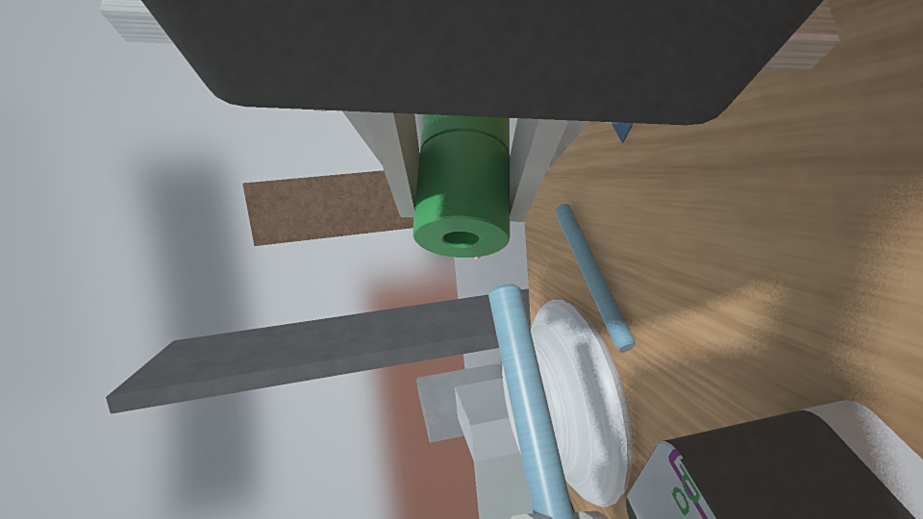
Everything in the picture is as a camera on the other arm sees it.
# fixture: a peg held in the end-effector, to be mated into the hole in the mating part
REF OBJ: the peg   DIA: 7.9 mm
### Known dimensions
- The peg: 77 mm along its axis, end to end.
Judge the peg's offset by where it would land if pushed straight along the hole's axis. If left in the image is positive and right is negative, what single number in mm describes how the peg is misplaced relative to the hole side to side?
-10.5 mm
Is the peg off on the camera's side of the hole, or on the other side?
the other side
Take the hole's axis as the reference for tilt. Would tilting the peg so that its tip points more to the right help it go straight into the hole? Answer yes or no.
yes
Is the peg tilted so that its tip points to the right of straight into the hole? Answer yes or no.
no
